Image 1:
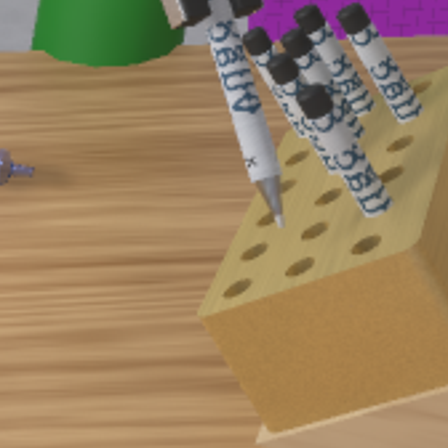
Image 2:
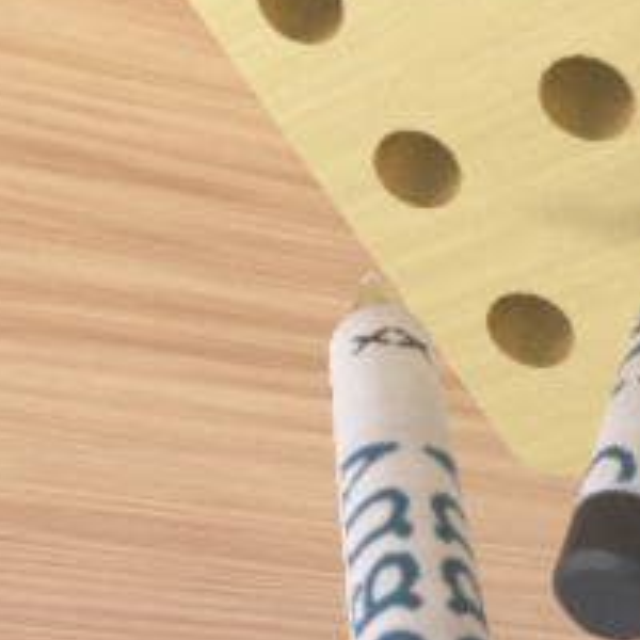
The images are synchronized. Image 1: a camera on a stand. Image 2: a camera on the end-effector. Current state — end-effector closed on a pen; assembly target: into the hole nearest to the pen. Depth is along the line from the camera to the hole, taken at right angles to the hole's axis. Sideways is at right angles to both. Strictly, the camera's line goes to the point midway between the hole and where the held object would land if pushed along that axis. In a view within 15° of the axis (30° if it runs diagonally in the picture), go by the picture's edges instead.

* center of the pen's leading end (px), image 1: [282, 228]
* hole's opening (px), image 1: [300, 267]
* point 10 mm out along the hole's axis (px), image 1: [284, 241]
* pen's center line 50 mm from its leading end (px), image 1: [236, 79]
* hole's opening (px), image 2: [417, 169]
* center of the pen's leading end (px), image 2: [370, 275]
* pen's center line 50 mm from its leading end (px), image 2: [410, 570]
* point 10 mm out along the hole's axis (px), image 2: [387, 221]
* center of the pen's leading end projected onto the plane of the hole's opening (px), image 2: [416, 192]
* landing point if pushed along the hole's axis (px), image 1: [306, 267]
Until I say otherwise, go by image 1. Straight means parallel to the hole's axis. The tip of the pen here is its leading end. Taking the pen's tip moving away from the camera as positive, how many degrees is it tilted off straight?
-23°
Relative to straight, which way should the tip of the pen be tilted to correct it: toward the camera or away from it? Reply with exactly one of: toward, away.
away
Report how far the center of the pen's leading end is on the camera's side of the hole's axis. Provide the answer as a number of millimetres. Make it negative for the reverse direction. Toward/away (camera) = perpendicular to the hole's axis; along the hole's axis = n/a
2.9
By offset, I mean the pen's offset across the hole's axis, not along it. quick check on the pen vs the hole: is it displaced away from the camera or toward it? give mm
toward the camera, 2.9 mm
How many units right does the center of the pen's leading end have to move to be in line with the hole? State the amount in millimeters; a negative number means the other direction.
-1.5
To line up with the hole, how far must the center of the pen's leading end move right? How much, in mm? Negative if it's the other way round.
-1.5
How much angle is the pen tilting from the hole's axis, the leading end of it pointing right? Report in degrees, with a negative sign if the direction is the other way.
-14
